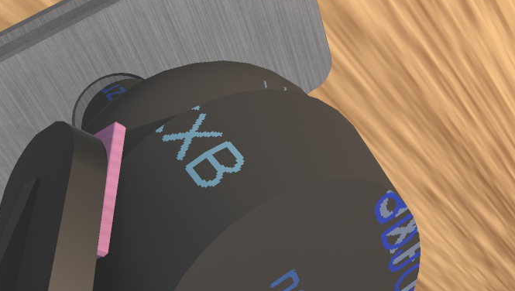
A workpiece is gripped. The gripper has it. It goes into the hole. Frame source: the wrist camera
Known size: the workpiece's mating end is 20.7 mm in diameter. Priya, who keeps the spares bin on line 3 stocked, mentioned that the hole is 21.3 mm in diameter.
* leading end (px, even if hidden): (127, 122)
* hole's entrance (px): (118, 117)
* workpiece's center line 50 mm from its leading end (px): (232, 242)
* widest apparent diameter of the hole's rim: 85 px
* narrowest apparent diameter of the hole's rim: 76 px
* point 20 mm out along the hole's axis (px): (146, 150)
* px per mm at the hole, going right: 4.0
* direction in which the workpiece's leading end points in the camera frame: [-0.49, -0.44, 0.75]
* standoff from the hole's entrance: 20 mm
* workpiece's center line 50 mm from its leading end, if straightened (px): (232, 242)
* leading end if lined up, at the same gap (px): (146, 149)
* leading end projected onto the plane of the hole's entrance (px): (101, 92)
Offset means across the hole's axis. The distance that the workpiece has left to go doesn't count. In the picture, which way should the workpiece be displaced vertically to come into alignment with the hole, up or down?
Down
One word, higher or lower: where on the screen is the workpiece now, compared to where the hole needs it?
higher
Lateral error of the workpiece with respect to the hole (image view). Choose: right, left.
Left
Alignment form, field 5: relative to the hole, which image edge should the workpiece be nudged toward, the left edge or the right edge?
Right edge
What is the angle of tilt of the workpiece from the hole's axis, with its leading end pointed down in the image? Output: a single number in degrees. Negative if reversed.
0
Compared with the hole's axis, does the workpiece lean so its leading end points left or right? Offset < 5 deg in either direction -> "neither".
neither
